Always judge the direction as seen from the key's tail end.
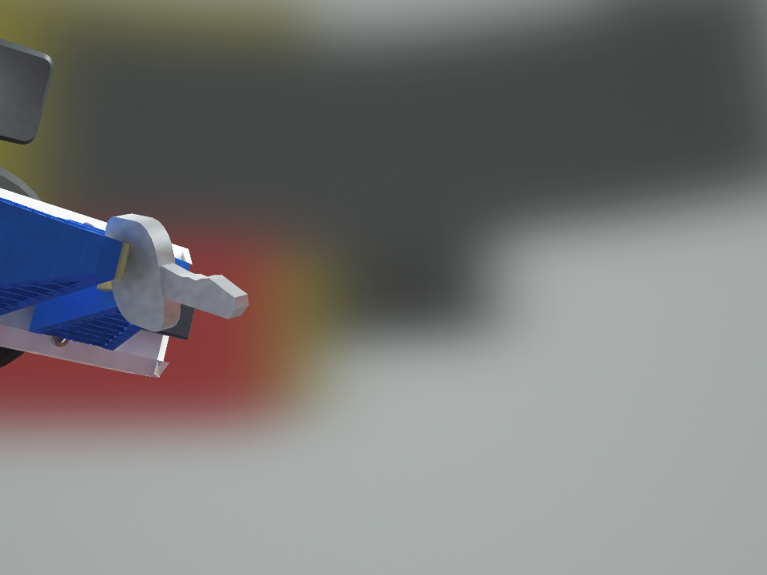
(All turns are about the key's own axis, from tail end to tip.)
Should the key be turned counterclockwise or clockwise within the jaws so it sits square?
counterclockwise
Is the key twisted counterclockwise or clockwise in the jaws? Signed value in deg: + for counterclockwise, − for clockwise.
-27
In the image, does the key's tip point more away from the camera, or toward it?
toward
